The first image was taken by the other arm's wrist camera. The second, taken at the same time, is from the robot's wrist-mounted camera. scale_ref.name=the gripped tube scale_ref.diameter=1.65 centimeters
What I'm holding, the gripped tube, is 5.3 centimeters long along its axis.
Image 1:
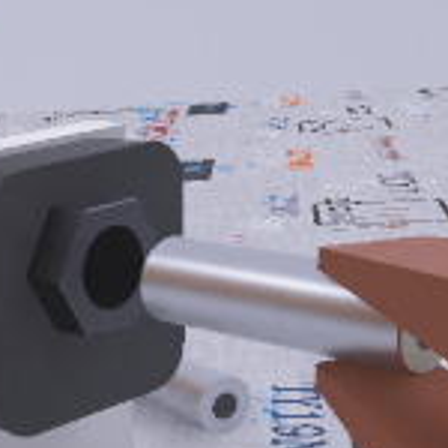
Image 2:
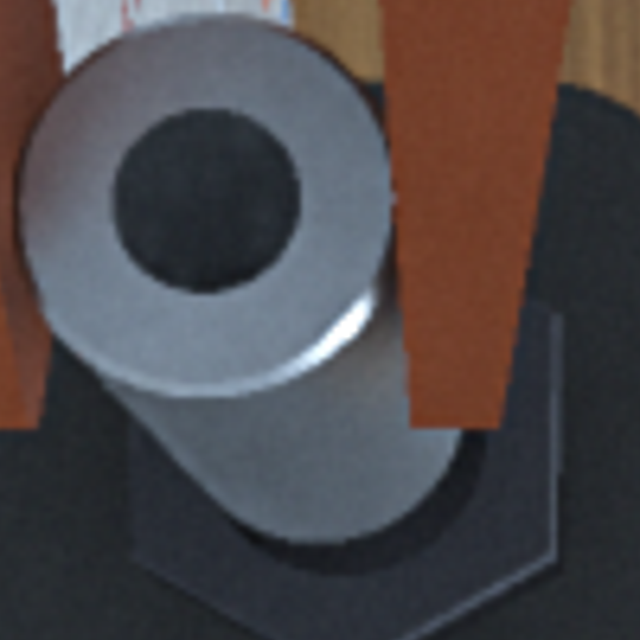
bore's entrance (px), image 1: x=113, y=267
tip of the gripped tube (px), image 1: x=170, y=278
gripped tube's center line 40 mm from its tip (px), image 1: x=355, y=312
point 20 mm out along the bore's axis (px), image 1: x=190, y=281
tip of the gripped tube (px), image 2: x=319, y=397
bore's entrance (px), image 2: x=344, y=433
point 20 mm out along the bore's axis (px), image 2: x=315, y=380
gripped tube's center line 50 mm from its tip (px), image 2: x=215, y=215
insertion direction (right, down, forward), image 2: [0.00, 0.19, 0.98]
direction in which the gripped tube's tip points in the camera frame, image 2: [0.00, 0.19, 0.98]
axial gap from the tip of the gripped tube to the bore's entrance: 15 mm
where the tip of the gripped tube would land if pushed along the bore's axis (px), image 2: x=341, y=436
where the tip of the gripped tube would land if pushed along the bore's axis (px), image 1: x=114, y=268
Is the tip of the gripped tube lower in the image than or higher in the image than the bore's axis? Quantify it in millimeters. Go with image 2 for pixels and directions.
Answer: 0 mm
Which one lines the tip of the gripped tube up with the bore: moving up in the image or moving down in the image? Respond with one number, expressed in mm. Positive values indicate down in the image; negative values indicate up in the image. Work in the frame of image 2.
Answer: 0
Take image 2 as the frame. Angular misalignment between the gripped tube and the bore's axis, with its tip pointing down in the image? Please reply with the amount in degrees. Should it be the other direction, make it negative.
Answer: 0
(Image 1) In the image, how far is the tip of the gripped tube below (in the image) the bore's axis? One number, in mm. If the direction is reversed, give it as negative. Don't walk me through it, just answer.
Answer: 0
